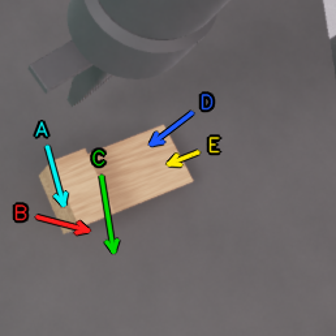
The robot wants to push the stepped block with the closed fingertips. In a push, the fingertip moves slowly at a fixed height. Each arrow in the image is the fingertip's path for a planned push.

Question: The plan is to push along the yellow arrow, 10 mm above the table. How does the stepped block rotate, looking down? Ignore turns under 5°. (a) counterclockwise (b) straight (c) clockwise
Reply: b
